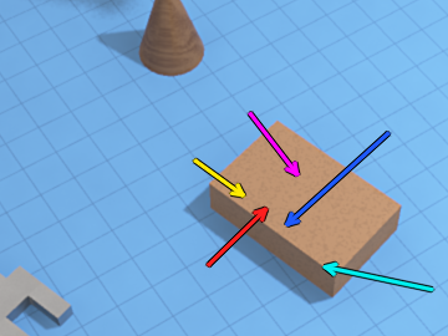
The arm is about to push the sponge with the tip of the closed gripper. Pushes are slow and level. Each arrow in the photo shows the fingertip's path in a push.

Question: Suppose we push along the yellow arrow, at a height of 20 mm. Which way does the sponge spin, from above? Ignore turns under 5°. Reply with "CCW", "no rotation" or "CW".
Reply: CCW
